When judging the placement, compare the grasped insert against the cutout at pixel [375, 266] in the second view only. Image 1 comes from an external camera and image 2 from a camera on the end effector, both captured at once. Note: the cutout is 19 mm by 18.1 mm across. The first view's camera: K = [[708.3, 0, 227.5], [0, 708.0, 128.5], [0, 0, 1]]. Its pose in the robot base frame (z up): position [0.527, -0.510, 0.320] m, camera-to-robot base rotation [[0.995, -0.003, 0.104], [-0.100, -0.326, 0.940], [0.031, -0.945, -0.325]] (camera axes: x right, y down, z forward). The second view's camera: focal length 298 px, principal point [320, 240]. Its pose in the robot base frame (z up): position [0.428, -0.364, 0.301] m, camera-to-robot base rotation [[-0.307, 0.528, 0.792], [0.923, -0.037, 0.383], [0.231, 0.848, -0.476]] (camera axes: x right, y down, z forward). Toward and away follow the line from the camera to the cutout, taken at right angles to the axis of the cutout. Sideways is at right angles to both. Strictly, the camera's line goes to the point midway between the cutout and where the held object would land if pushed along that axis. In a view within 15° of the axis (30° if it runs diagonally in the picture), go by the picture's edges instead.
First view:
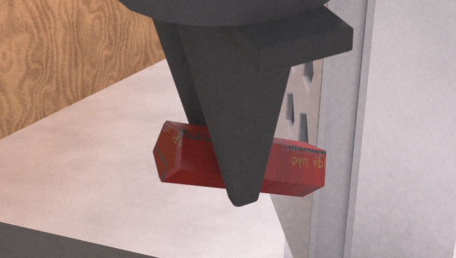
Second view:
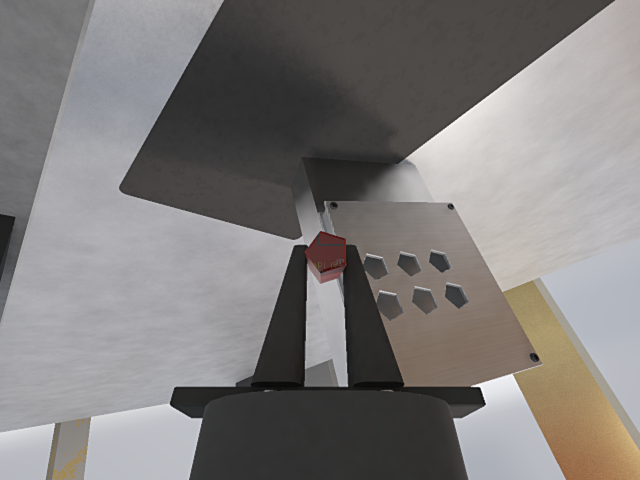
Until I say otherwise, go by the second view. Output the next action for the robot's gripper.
Swing the grasped insert's back end 27 degrees away from the camera, pivoting on its leading end. Turn it 11 degrees counterclockwise, as seen from its back end. Shift the grasped insert 23 mm right and 31 mm away from the camera. Then slide it straight in.

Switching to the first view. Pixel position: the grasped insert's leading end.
[312, 169]

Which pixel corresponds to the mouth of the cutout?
[302, 134]

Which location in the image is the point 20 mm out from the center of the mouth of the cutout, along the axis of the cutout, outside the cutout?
[252, 134]

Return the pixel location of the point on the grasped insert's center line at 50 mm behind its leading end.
[182, 152]

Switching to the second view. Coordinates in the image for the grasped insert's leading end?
[325, 268]

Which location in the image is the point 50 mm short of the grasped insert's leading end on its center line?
[327, 253]

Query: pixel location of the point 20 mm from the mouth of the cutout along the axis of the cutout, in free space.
[389, 251]

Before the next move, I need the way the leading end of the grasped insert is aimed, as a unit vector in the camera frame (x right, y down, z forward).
[0.00, 0.23, 0.97]

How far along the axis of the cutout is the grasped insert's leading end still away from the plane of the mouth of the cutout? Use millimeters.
5 mm

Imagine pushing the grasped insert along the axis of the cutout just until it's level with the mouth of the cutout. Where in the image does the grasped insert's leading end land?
[322, 272]

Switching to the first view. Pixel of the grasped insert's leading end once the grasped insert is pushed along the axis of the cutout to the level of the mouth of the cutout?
[325, 169]
